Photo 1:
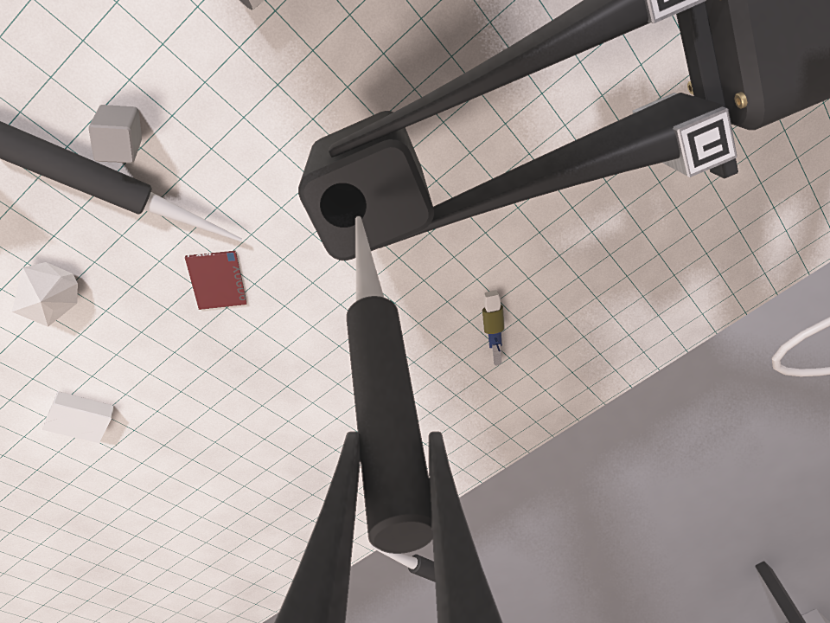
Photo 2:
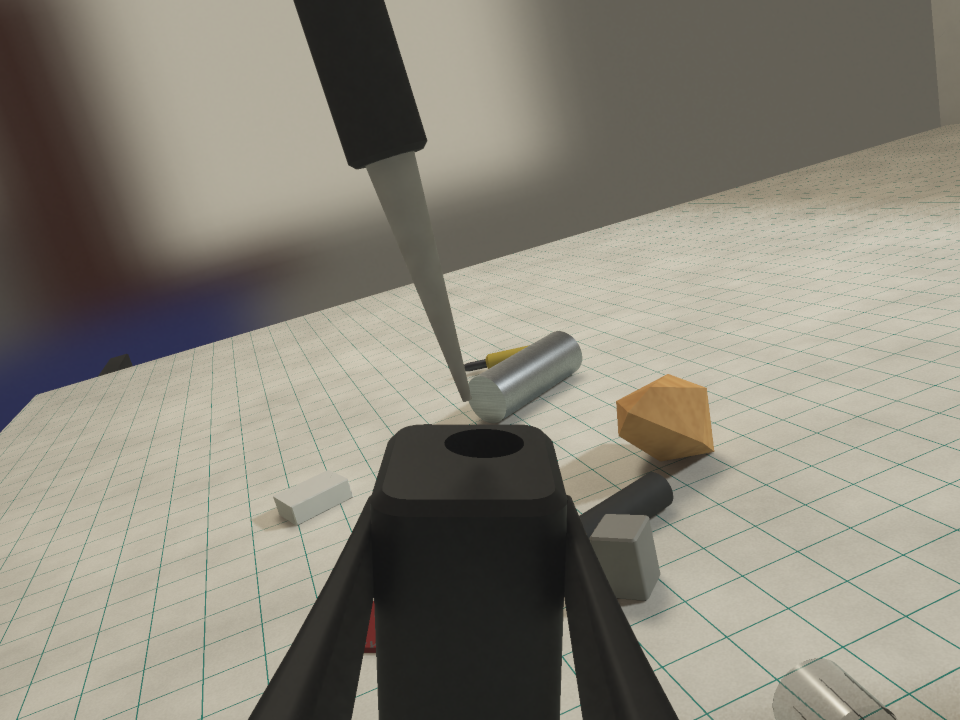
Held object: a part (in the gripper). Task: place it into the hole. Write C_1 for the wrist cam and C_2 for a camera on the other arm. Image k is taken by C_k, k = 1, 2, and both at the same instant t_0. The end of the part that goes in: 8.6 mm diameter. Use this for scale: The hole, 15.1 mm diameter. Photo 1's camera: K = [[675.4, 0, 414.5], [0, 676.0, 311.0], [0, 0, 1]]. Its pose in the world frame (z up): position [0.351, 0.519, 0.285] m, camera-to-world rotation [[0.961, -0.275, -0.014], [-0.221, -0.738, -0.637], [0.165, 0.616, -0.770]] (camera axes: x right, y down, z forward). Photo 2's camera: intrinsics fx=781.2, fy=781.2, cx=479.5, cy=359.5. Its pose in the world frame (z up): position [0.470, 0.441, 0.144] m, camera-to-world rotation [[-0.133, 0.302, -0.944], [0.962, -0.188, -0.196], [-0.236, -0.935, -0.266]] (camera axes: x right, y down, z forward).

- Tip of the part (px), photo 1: [358, 218]
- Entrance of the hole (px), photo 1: [343, 205]
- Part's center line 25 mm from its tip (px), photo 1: [365, 268]
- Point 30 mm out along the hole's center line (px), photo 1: [340, 236]
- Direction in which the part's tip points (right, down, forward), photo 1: [-0.14, -0.67, 0.73]
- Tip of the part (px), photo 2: [467, 400]
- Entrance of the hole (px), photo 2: [484, 442]
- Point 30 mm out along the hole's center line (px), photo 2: [484, 285]
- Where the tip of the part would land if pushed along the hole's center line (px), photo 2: [467, 450]
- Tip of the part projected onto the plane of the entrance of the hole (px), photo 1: [358, 209]
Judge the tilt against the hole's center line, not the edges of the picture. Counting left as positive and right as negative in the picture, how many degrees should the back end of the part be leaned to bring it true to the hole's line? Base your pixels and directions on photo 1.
6.4°
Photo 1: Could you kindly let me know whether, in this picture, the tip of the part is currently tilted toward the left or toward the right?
The tip is tilted toward the left.
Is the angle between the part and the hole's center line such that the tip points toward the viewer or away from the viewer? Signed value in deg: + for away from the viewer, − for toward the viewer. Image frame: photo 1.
-16.0
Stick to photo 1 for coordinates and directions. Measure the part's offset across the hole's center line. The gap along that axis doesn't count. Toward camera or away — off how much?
0.8 mm away from the camera.
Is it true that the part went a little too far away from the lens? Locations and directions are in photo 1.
Yes
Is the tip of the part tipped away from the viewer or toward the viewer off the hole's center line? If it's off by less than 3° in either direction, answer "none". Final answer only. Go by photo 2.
none
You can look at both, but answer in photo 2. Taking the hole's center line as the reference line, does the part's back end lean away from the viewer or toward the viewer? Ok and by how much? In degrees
Away, 2.0°
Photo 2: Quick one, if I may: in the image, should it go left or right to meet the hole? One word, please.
right
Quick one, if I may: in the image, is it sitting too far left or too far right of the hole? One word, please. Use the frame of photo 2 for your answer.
left
